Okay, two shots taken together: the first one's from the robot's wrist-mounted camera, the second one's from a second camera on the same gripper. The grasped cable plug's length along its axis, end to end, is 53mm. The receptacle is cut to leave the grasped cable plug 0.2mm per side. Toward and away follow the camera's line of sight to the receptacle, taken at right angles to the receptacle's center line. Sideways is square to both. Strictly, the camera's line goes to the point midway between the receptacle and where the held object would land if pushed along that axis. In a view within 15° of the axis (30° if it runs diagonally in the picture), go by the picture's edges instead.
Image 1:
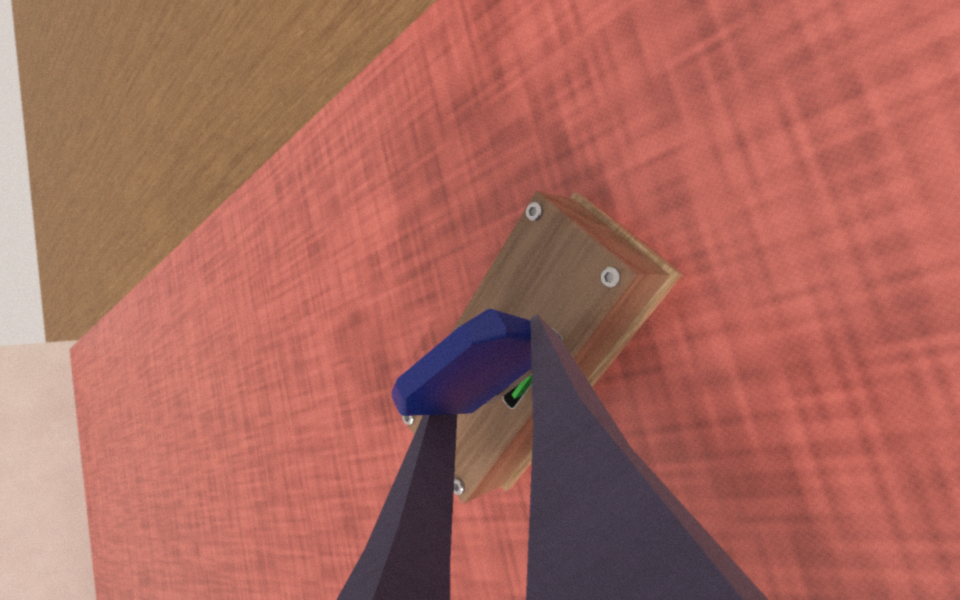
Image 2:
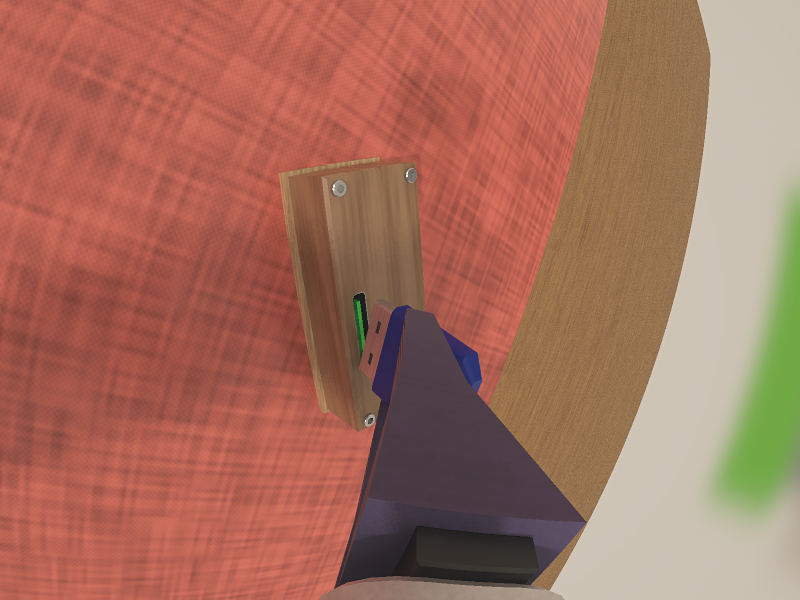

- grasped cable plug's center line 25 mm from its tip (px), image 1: x=485, y=368
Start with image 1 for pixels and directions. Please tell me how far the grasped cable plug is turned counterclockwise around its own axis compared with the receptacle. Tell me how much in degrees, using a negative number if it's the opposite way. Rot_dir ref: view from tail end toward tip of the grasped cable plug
-12
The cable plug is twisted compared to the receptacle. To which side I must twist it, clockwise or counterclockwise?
Counterclockwise
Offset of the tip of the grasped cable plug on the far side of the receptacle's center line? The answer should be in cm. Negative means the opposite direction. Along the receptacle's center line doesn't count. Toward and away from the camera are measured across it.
0.00
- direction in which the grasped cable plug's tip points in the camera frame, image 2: [-0.66, -0.46, 0.59]
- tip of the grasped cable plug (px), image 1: x=522, y=372
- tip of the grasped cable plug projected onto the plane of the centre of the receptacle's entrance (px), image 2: x=363, y=331
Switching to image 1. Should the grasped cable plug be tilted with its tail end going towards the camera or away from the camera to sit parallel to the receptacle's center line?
away
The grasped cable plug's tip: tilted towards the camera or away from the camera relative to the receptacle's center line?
away
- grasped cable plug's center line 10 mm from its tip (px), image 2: x=386, y=348
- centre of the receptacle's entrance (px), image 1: x=531, y=370
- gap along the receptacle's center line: 0.53 cm
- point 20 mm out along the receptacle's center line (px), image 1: x=495, y=378
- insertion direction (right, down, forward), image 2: [-0.66, -0.25, 0.71]
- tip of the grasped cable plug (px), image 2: x=371, y=335
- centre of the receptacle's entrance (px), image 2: x=363, y=331
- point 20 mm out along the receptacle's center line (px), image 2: x=394, y=346
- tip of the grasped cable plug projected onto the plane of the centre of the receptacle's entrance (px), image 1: x=531, y=370
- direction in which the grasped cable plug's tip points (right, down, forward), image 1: [0.51, 0.16, 0.84]
